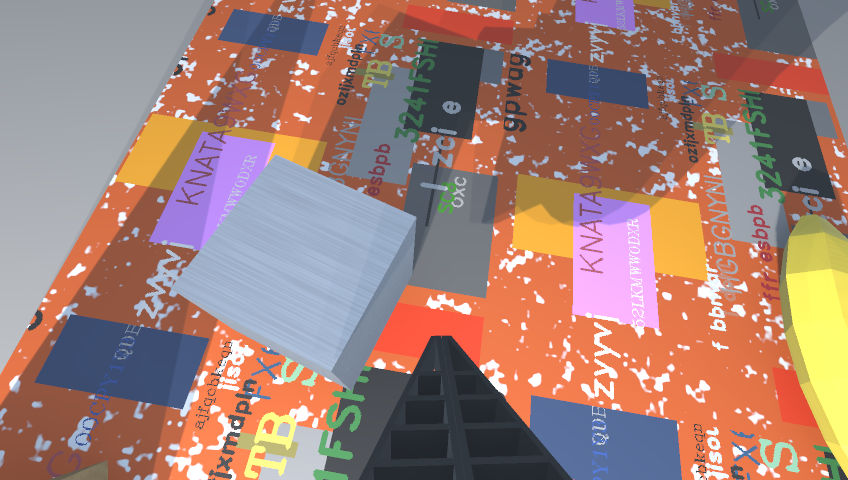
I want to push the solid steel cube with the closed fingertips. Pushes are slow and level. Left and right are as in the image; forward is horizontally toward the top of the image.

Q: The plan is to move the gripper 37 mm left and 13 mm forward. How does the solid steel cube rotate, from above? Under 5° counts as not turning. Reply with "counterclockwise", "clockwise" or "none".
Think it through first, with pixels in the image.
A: The push goes from [440, 351] to [326, 310].
In the image, it goes mostly left.
The center of mass is at [315, 280]. Projected to the push's height, it's at [311, 271].
The push's line passes below the center of mass.
Pushing left, below the center of mass, turns it clockwise.
Answer: clockwise

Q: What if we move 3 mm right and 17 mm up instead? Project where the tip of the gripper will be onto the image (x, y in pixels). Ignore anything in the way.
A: [455, 341]
